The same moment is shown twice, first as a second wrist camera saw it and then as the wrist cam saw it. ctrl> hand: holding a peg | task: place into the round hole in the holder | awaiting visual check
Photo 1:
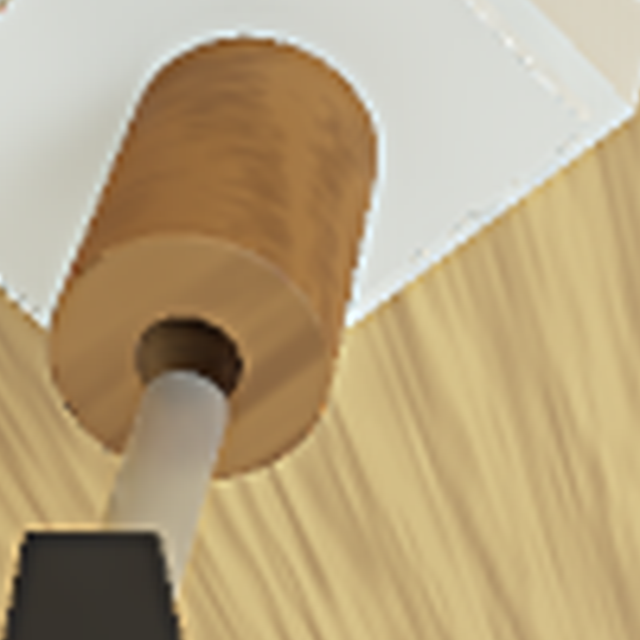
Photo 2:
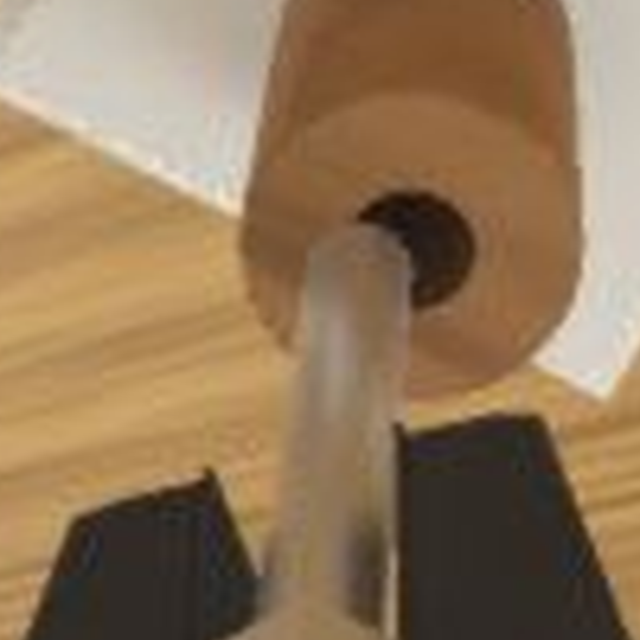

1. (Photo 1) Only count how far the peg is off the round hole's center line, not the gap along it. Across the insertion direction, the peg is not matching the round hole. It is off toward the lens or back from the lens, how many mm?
Back from the lens, 3 mm.
